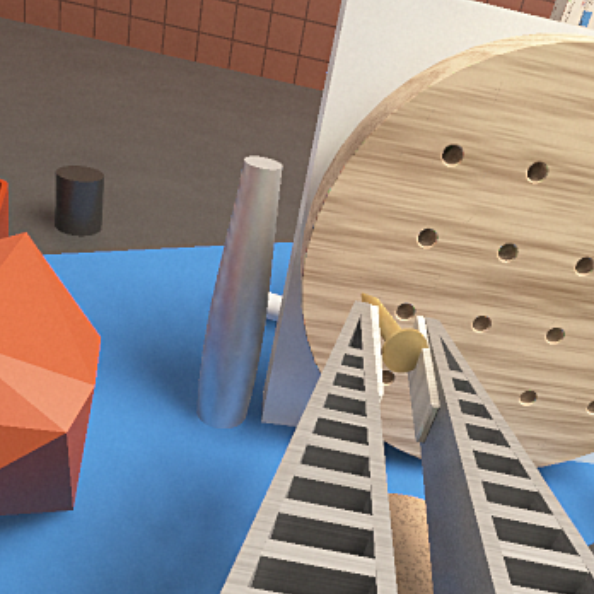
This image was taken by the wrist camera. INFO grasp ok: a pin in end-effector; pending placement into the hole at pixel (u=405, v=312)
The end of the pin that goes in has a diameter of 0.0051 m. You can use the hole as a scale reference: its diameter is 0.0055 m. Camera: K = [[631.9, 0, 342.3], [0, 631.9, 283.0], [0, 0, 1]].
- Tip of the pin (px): [362, 293]
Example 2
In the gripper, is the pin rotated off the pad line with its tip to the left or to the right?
Left
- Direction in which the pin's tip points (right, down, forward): [-0.27, -0.39, 0.88]
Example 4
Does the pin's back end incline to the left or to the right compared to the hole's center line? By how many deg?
Right, 12.2°
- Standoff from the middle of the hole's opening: 9.6 mm
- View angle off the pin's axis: 30.3°
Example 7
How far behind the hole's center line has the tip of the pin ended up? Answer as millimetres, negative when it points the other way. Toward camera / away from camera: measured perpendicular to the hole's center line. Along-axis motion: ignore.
-15.2
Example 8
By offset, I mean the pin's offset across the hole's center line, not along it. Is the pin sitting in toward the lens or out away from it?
in
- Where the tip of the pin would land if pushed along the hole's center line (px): [359, 278]
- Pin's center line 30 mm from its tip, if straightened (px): [375, 353]
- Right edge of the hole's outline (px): [414, 309]
